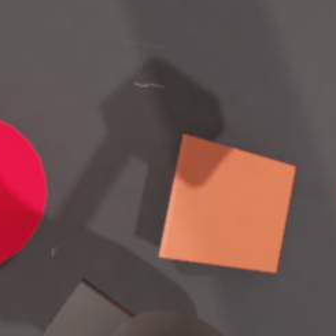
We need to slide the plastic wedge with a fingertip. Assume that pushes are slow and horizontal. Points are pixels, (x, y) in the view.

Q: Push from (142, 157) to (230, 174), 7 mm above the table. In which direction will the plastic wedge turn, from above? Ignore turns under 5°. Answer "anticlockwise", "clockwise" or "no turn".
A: clockwise
